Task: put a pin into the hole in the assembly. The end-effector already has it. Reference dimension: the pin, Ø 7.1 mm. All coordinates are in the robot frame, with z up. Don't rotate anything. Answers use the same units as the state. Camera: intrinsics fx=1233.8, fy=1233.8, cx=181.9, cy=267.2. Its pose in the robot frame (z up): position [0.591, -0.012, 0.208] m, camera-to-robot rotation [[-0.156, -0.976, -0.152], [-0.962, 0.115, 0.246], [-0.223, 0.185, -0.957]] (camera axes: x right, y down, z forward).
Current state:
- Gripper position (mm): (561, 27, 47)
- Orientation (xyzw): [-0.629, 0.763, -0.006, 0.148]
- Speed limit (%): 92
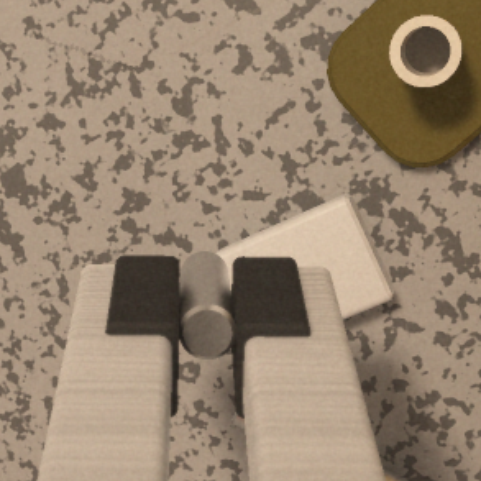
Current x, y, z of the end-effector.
(561, 27, 47)
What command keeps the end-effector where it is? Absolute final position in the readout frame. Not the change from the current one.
(561, 27, 47)
